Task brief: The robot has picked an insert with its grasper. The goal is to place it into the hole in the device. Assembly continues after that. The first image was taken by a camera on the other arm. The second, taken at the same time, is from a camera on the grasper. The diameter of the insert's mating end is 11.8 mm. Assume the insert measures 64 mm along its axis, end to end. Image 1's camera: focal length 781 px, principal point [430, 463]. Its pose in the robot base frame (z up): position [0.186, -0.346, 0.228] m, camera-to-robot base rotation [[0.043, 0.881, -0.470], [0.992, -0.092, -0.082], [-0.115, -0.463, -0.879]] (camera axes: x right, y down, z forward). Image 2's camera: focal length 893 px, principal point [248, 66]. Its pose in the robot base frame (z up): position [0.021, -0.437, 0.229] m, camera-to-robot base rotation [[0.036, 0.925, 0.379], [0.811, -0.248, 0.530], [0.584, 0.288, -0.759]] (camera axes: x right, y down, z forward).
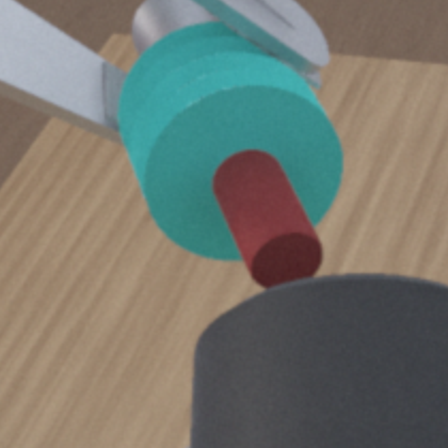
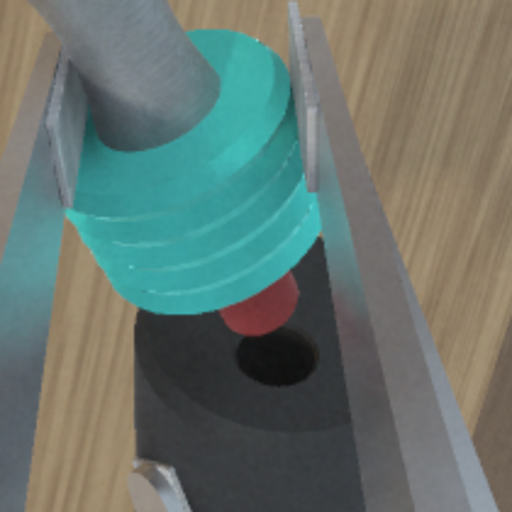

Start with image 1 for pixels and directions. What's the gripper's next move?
Swing the insert's tail end 19 degrees right and 14 degrees towards the camera, pivoting on its tip. Move the insert 4.6 mm right. Then guide it straight in.
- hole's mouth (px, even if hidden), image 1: [319, 342]
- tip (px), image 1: [287, 263]
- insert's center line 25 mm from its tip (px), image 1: [238, 161]
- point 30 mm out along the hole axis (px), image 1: [317, 172]
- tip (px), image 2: [261, 303]
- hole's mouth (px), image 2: [275, 352]
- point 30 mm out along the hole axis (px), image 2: [291, 201]
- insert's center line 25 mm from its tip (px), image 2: [200, 185]
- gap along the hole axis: 13.5 mm
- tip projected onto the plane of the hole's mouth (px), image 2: [255, 367]
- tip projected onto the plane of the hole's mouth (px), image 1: [287, 343]

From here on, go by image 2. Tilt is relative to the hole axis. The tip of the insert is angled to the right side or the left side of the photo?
It is angled to the right side.
